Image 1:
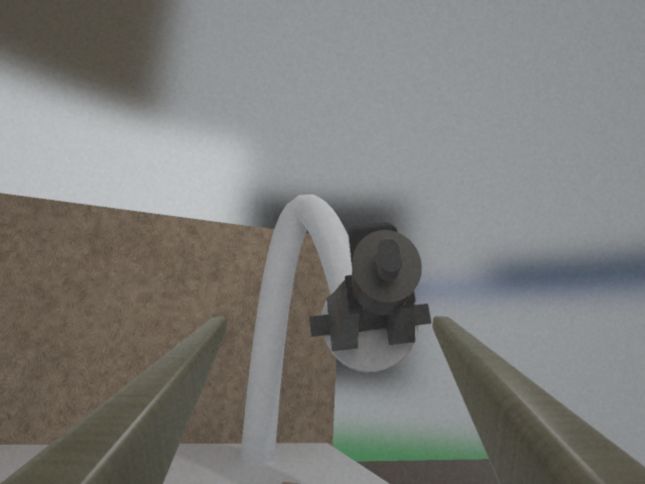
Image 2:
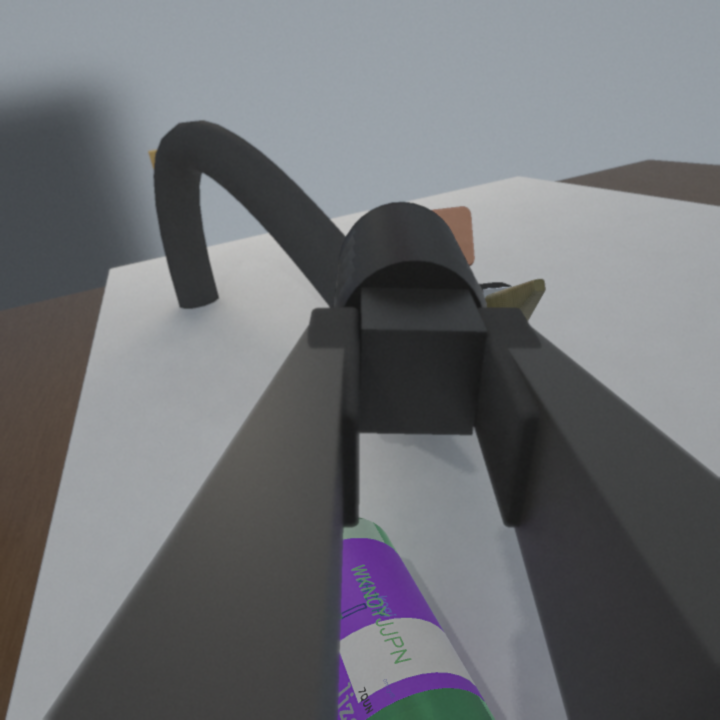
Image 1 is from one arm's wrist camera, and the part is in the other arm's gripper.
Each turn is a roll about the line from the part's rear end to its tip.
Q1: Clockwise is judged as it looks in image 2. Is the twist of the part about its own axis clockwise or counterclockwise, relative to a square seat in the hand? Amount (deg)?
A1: clockwise, 1°
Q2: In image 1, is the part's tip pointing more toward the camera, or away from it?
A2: toward
